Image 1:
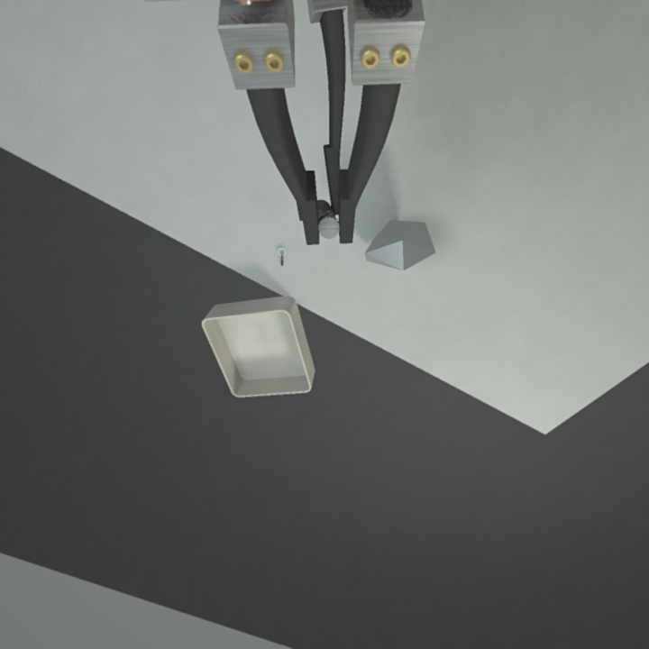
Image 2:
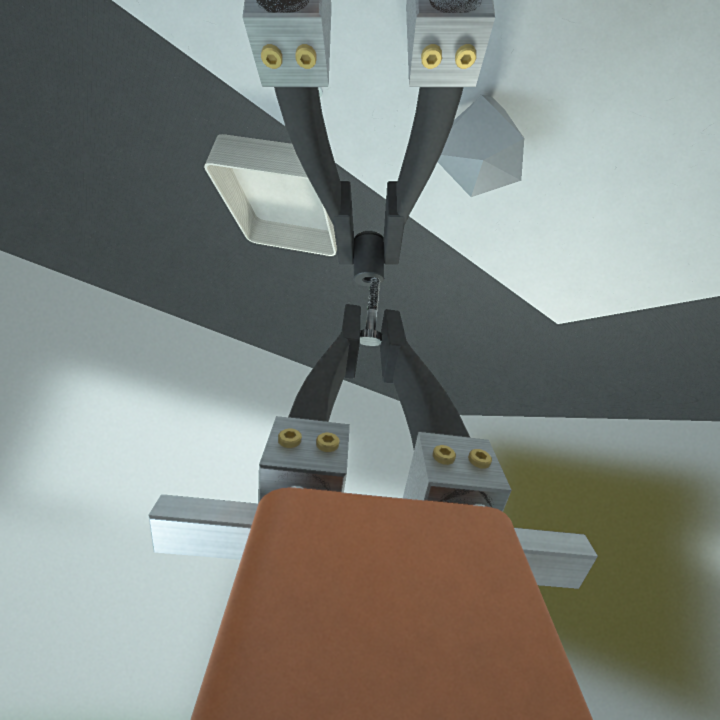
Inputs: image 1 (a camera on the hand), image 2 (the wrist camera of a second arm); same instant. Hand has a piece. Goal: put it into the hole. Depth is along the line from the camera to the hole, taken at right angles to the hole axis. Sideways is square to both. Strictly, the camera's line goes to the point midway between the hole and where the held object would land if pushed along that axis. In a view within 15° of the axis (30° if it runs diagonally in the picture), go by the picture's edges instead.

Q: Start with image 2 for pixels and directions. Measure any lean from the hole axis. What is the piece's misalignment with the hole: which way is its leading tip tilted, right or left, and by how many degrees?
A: Right, 5 degrees
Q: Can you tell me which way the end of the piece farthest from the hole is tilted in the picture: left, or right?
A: Left
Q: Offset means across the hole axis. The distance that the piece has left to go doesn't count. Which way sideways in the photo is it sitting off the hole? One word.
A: right
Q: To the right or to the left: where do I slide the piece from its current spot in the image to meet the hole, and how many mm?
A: To the left, 3 mm
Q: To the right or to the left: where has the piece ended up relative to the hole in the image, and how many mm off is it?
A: To the right, 3 mm
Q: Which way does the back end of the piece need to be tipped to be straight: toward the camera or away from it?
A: The back end needs to be tipped away from the camera.
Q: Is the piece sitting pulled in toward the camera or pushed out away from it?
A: Pulled in toward the camera, 3 mm.
